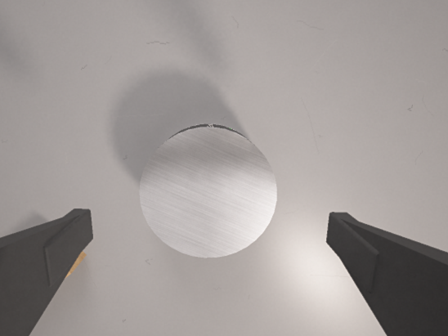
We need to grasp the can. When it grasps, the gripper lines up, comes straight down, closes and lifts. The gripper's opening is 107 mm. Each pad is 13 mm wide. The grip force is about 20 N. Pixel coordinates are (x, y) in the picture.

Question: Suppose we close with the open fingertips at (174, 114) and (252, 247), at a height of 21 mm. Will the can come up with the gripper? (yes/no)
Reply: yes
